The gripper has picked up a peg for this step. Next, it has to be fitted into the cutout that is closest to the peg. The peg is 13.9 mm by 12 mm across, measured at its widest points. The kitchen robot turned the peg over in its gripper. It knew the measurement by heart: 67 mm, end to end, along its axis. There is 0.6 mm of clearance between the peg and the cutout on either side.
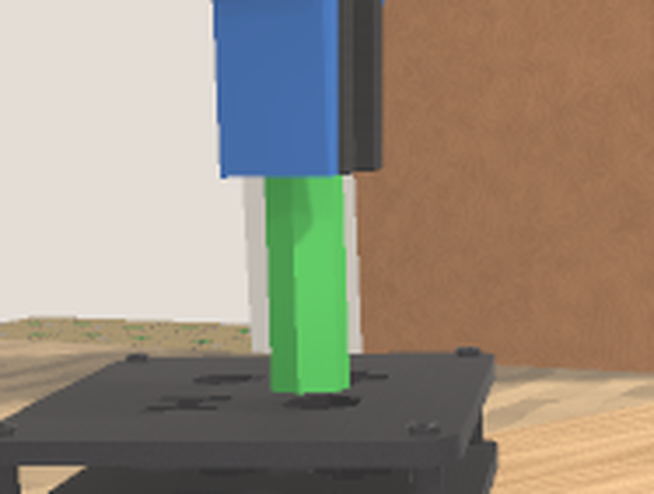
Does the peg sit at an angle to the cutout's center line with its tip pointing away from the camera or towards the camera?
towards
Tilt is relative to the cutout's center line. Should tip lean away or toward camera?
away
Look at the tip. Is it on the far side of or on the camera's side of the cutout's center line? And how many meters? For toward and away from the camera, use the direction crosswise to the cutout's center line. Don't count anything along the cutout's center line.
Can't tell exactly from this view: somewhere between 0.0100 m to the camera's side and 0.0040 m to the far side. I'd look again from closer, or from another side.
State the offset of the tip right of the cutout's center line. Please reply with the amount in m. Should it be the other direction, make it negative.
-0.0018
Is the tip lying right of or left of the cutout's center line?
left
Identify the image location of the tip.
[310, 389]
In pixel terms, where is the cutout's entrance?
[321, 402]
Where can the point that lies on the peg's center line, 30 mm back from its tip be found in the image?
[305, 216]
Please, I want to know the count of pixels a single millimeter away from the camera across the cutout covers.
1.0
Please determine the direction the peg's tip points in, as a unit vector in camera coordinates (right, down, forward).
[0.04, 1.00, 0.06]
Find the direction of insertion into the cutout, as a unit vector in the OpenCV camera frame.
[0.06, 0.99, 0.13]
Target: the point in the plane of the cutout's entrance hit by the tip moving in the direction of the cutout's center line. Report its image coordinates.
[311, 406]
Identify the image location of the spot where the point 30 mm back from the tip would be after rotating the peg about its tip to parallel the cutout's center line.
[302, 217]
